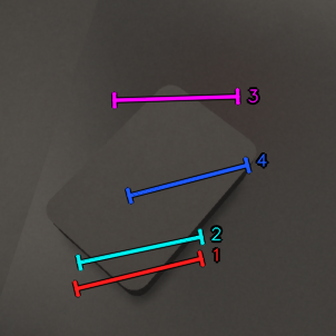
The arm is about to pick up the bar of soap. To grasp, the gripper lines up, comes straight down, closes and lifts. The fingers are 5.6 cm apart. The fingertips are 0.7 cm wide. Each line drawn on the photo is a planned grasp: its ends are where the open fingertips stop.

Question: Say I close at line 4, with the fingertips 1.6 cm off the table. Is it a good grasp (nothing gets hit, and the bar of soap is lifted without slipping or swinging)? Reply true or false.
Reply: false
